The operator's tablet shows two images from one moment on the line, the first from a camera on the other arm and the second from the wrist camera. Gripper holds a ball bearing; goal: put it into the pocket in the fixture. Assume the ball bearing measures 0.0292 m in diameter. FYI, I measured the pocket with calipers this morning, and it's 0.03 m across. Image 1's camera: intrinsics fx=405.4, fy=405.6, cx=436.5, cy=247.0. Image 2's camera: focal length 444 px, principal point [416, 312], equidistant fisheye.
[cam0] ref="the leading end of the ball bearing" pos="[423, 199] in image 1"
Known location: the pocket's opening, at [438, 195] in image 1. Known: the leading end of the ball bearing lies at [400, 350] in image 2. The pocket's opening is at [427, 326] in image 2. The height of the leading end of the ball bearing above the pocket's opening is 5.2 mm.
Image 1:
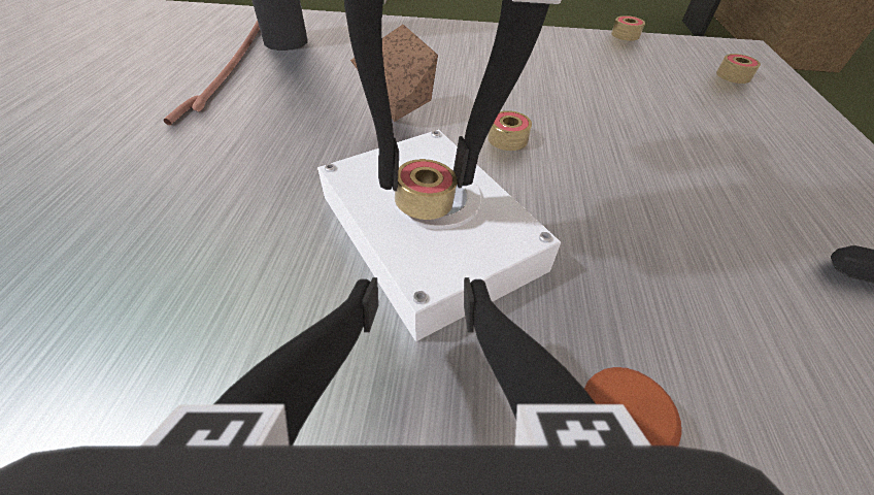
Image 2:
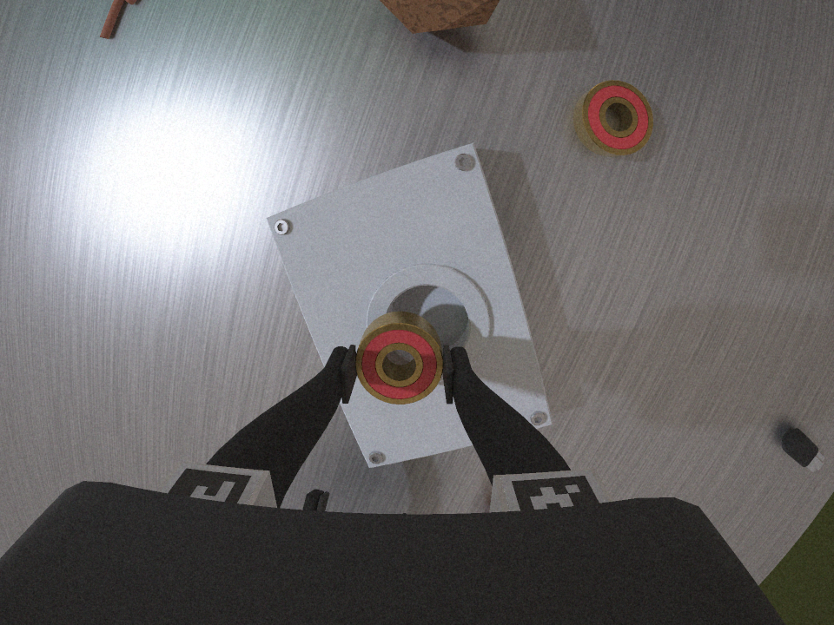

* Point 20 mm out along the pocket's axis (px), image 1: [439, 163]
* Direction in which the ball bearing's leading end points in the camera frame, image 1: [-0.11, 0.69, 0.72]
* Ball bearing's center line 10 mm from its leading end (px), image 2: [399, 361]
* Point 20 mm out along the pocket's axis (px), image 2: [422, 345]
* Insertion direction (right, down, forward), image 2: [0.10, -0.28, 0.95]
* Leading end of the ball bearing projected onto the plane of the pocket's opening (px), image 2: [402, 345]
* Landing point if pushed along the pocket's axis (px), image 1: [423, 207]

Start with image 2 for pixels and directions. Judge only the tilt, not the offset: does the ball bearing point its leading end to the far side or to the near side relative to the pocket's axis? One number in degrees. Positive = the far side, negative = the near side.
2

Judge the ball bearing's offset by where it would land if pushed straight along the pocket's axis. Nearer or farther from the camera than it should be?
farther

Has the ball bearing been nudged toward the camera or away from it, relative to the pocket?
Away from it

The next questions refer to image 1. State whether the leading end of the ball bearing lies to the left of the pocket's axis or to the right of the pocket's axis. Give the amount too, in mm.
Left, 7 mm

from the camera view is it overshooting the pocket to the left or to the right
to the left
